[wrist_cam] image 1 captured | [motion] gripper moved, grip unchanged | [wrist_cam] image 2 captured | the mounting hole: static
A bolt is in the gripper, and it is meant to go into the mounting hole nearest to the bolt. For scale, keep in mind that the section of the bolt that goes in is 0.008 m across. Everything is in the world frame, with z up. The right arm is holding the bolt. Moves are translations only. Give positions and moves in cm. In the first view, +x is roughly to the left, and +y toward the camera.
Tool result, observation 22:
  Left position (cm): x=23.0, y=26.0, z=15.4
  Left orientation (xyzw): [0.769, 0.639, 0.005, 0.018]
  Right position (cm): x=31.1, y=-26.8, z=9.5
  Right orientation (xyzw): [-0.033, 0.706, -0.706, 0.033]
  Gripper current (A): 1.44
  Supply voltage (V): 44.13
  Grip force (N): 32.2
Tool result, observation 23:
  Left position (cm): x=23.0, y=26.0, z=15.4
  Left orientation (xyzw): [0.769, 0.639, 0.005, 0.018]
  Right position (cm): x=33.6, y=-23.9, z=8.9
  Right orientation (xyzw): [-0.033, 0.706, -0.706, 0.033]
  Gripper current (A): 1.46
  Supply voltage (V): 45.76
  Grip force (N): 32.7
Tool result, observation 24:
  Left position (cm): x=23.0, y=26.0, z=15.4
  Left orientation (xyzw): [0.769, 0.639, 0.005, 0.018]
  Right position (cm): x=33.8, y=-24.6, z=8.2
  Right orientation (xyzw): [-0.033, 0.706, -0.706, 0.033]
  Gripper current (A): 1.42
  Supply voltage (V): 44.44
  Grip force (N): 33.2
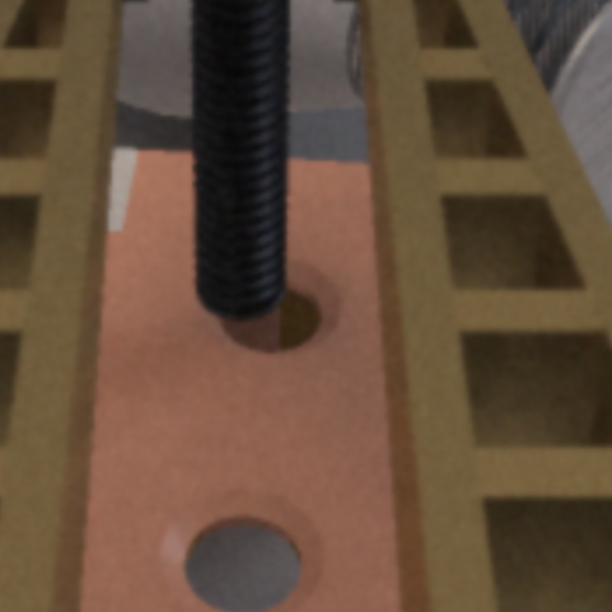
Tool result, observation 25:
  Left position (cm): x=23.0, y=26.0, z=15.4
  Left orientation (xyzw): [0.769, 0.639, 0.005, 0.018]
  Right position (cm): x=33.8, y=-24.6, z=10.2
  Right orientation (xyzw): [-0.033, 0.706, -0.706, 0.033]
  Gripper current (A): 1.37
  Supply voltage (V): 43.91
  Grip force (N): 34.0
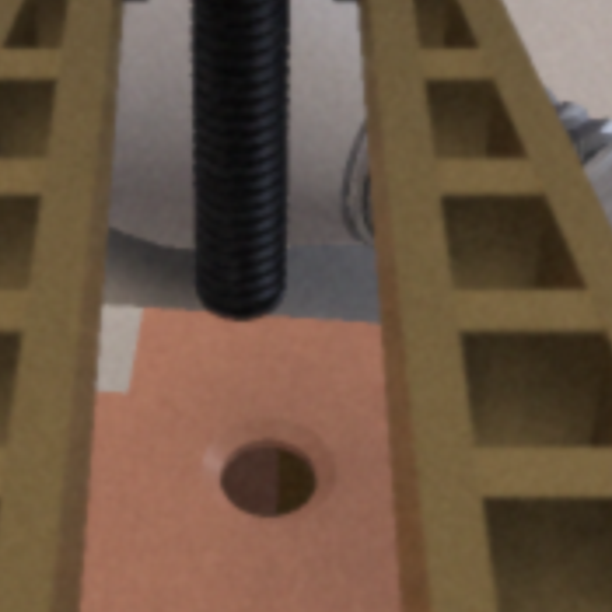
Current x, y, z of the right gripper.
x=33.8, y=-24.6, z=10.2
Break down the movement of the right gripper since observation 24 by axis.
x=0.0, y=0.0, z=2.0
